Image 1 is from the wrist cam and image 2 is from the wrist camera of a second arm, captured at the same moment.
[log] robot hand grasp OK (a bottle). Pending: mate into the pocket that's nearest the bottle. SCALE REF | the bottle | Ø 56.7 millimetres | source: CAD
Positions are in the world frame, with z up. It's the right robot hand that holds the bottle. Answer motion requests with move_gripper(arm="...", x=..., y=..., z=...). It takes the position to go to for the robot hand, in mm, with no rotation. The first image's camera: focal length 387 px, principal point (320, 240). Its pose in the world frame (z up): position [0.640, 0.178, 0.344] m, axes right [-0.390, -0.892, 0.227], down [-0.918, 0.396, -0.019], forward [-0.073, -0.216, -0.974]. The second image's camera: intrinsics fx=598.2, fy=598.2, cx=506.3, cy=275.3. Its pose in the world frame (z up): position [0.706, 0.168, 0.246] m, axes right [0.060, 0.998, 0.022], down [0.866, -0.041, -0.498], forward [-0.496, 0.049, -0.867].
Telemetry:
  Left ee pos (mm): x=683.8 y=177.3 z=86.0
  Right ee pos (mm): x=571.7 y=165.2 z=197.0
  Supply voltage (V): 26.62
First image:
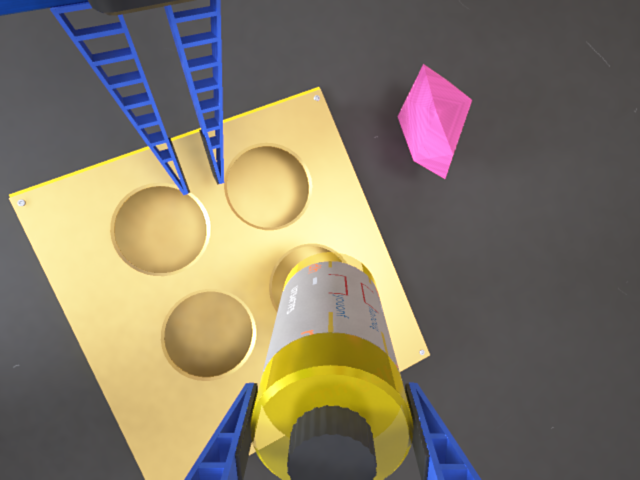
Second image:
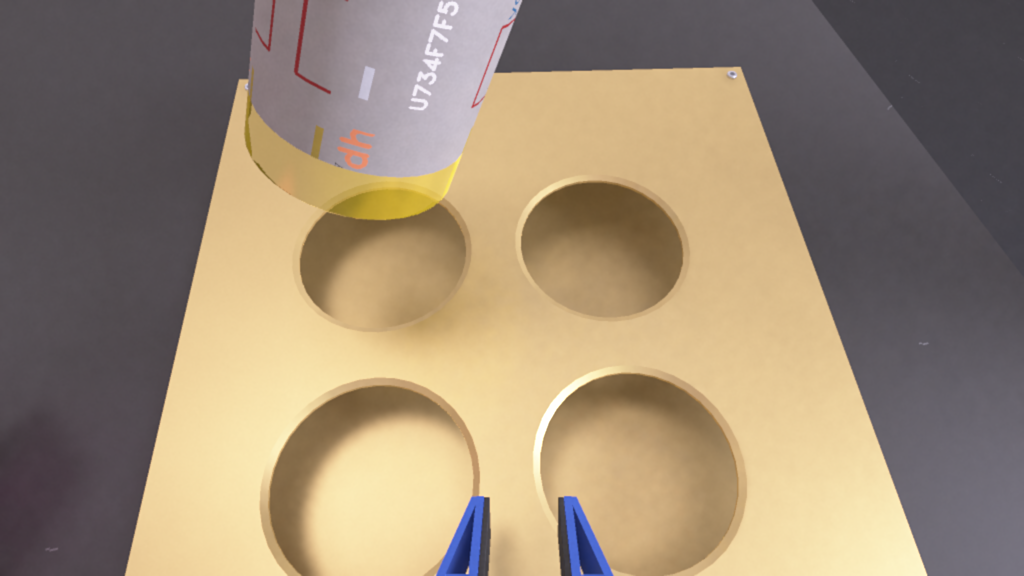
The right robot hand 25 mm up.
move_gripper(arm="right", x=571.7, y=165.2, z=222.0)

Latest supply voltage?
26.62 V
